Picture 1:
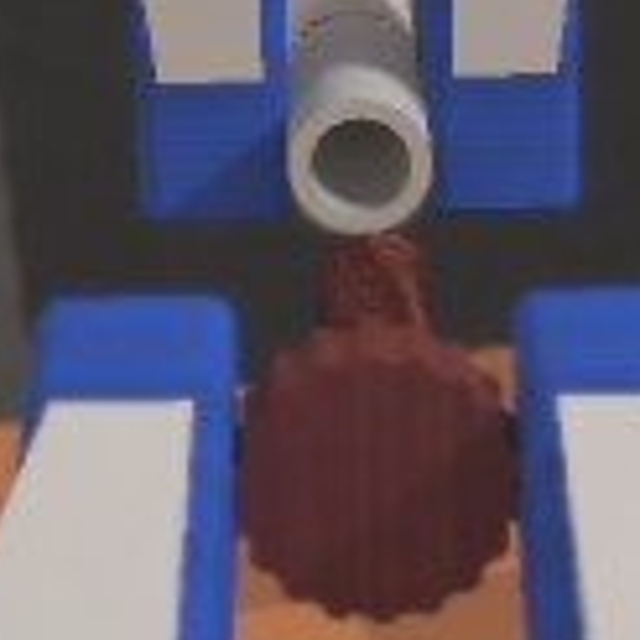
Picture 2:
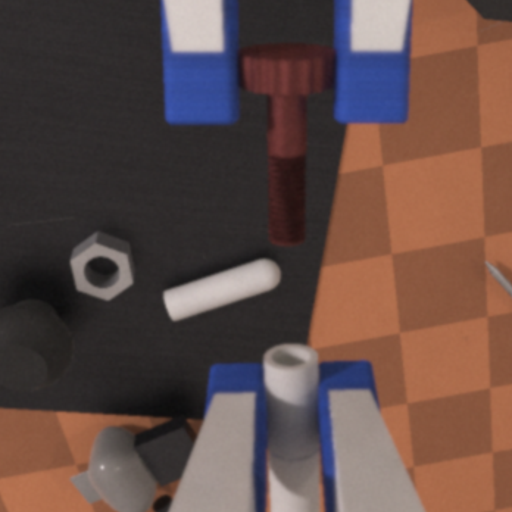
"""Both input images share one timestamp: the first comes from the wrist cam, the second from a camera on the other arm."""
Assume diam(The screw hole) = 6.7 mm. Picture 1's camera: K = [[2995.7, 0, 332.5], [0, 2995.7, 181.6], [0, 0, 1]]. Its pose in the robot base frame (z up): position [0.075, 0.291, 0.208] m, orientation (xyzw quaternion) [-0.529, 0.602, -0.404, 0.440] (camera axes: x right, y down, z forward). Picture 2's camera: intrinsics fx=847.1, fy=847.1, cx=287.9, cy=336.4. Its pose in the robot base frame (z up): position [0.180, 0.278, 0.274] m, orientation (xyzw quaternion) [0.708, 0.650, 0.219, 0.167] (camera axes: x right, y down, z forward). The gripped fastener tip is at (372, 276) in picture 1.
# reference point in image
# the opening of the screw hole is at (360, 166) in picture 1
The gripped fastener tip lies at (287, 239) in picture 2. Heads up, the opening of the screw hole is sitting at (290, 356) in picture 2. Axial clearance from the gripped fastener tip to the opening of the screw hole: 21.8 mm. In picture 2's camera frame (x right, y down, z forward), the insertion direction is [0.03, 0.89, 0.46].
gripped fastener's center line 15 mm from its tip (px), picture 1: (374, 381)
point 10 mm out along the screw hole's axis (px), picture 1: (365, 224)
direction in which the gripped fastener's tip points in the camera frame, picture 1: [0.01, -0.34, 0.94]
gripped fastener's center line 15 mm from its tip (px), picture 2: (287, 145)
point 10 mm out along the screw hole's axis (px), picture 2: (289, 303)
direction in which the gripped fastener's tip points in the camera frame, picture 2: [0.00, 0.88, 0.48]
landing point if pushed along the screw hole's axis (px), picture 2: (290, 360)
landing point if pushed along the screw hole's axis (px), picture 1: (361, 145)
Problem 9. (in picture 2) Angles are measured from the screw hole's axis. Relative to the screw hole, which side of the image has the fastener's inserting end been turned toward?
Left
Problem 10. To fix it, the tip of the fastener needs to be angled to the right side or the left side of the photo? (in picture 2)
It needs to be angled to the right side.
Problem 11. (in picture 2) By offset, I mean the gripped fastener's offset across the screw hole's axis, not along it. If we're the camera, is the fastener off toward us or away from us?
toward us
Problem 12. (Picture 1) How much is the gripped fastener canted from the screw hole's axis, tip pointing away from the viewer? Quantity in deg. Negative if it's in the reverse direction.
1
